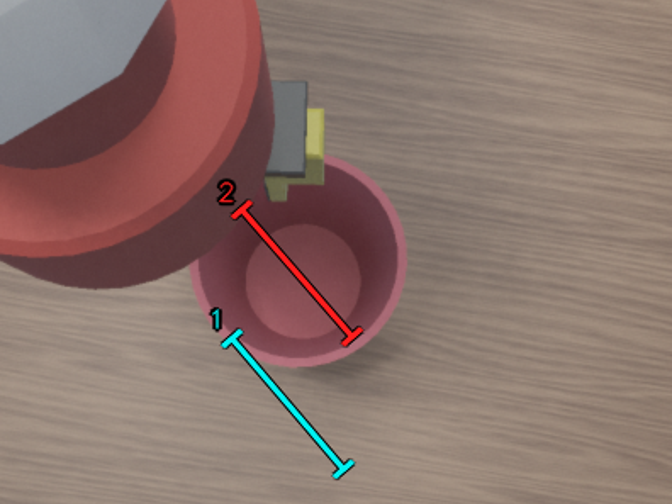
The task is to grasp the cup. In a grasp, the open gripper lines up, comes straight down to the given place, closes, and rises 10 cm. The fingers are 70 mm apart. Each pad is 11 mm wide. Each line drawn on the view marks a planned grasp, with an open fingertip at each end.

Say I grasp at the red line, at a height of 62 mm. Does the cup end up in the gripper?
No.
